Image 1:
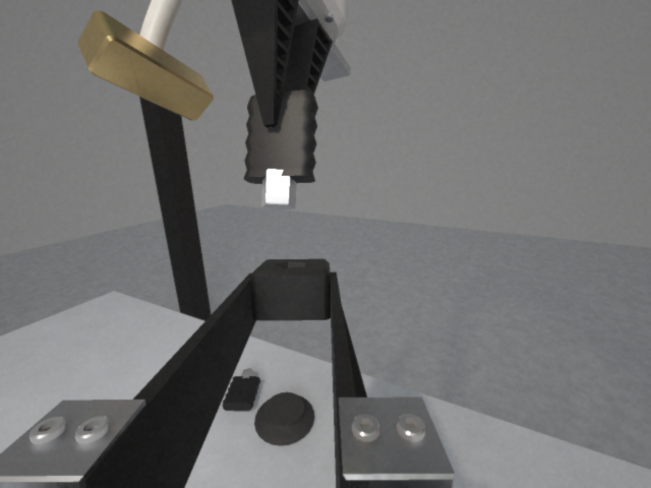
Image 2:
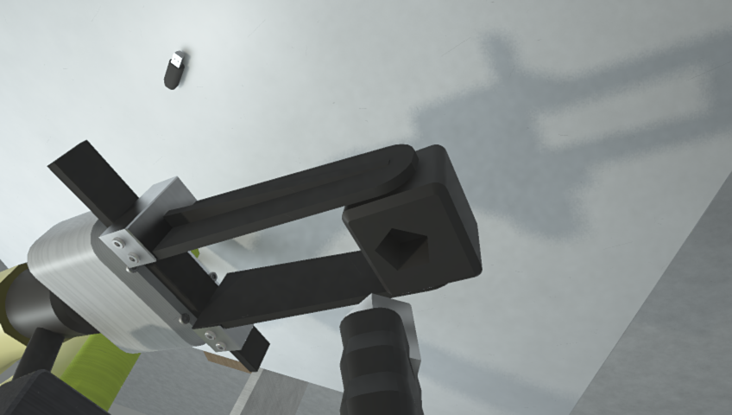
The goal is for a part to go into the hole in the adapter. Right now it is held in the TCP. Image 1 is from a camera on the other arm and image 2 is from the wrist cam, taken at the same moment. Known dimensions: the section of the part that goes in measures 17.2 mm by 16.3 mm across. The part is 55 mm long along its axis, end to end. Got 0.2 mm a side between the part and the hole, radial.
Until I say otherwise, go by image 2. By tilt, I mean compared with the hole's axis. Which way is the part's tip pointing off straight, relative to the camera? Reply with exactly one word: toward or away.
away
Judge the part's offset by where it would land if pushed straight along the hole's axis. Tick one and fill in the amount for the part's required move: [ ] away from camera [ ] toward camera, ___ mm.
Away from camera, 3.4 mm
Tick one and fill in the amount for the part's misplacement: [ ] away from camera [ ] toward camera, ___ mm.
Toward camera, 3.4 mm
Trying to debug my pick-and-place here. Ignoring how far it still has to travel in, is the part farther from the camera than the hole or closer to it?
Closer
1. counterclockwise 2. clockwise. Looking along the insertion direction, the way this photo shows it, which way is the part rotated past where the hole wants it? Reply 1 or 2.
2
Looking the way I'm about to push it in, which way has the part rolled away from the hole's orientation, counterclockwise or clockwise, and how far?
Clockwise, 13°.
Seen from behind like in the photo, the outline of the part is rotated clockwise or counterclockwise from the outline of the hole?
clockwise
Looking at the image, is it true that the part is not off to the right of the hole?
Yes
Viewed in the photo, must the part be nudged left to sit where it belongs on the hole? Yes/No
No
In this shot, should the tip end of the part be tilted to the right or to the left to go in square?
It should be tilted to the right.
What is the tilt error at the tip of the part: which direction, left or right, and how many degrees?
Left, 11°
